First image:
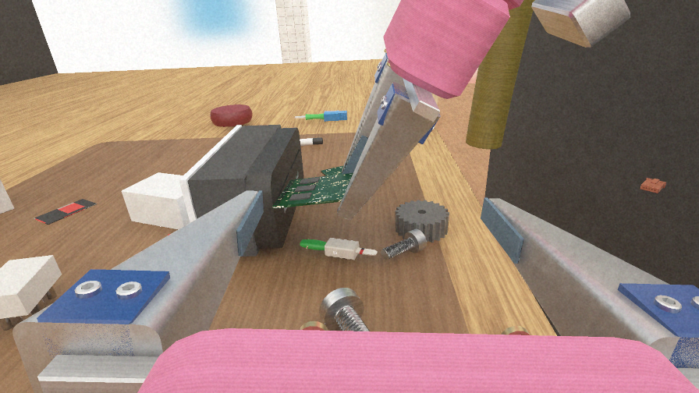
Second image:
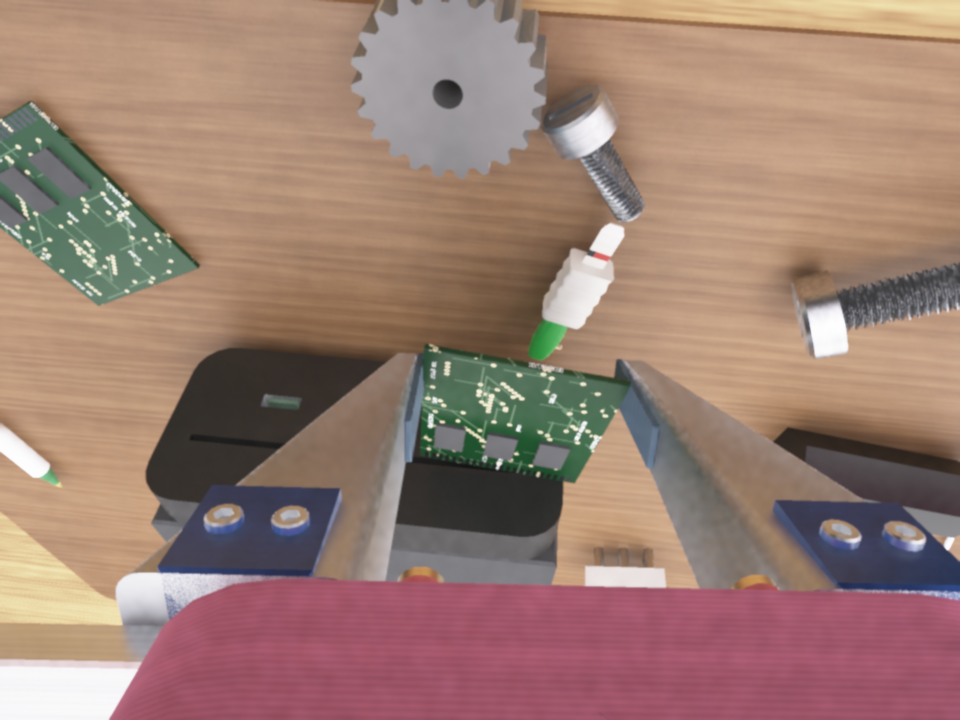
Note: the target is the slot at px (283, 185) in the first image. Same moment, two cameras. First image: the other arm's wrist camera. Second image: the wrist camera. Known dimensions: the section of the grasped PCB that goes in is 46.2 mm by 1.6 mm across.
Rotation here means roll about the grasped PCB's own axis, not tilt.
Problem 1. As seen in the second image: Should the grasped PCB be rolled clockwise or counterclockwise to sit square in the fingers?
counterclockwise
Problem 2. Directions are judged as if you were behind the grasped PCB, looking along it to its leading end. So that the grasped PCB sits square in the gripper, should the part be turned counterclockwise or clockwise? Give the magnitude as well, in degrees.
counterclockwise, 8 deg
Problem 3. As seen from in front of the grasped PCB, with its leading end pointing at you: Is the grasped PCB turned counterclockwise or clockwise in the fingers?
counterclockwise
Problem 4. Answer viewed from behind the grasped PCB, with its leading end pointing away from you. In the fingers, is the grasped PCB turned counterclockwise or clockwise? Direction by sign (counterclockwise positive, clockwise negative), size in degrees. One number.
-8
